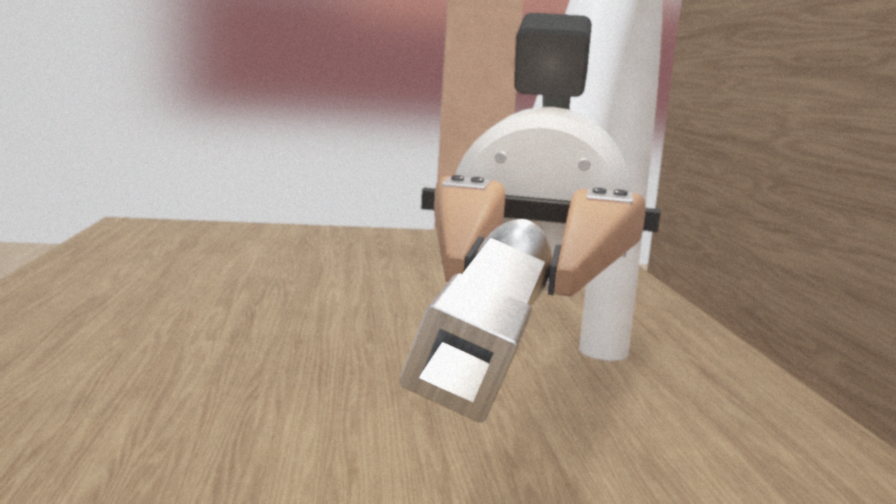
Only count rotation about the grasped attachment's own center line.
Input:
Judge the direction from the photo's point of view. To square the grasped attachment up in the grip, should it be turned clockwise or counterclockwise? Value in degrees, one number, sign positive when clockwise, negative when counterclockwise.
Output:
-18
